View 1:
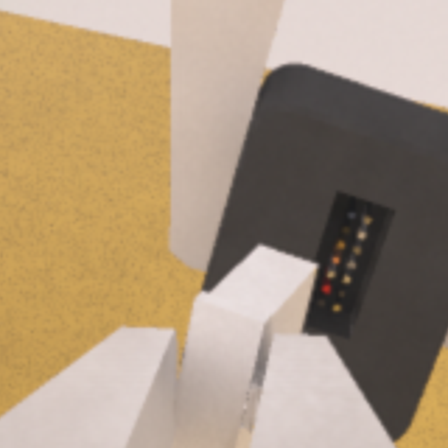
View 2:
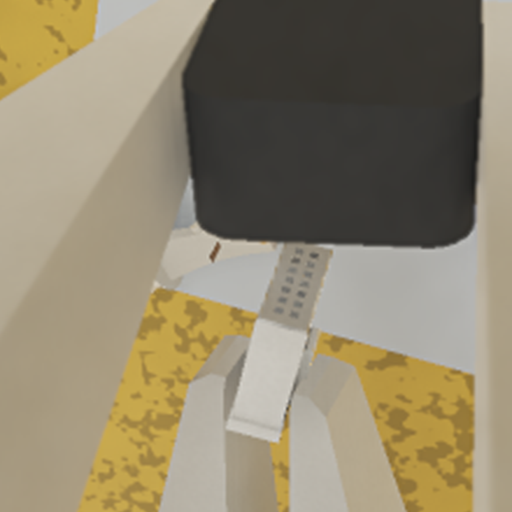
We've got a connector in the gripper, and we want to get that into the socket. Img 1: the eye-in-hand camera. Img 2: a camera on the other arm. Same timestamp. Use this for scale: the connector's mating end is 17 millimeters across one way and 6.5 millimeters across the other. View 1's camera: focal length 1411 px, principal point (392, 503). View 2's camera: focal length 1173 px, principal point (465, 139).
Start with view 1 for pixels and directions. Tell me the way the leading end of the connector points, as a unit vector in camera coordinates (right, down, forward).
[0.24, -0.46, 0.85]
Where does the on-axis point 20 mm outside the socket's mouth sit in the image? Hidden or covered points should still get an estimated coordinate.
(337, 339)
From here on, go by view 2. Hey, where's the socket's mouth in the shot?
(349, 161)
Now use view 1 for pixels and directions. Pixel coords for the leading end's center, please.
(272, 325)
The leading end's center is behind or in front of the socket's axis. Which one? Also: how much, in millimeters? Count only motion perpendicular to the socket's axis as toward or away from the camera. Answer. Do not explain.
0 mm
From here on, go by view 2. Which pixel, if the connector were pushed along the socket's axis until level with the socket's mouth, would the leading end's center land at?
(290, 154)
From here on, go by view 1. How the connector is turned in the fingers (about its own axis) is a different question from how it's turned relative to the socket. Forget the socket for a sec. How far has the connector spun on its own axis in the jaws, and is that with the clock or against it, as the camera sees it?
12 degrees with the clock
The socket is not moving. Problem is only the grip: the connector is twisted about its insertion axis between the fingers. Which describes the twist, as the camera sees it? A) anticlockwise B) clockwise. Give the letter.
B
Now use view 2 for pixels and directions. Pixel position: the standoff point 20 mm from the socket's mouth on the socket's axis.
(351, 292)
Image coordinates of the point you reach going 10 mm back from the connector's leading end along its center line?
(281, 337)
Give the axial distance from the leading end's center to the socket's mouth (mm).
19
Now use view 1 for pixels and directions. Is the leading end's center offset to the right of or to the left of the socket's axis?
left
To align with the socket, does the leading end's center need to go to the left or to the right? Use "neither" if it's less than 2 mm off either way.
right
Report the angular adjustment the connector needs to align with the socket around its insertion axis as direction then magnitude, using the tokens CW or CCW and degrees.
CW 4
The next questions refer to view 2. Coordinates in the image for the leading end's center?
(297, 282)
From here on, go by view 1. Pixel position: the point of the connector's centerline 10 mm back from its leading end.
(242, 360)
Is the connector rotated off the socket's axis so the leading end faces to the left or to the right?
right
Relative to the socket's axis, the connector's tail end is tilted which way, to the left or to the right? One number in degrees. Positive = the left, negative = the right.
+14
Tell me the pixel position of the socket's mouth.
(343, 267)
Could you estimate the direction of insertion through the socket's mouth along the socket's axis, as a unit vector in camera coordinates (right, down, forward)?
[0.00, -0.53, 0.85]
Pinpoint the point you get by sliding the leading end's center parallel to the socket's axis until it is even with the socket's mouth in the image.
(285, 256)
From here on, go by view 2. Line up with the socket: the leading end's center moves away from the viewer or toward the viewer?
toward
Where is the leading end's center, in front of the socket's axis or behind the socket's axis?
behind
